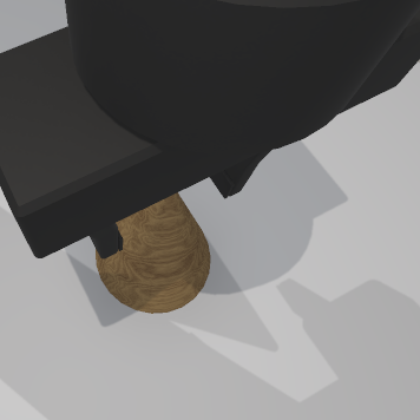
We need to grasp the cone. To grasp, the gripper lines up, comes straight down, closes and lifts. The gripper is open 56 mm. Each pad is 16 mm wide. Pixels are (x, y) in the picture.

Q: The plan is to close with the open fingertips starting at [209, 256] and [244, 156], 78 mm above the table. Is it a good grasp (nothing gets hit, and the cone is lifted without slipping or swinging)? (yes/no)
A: no
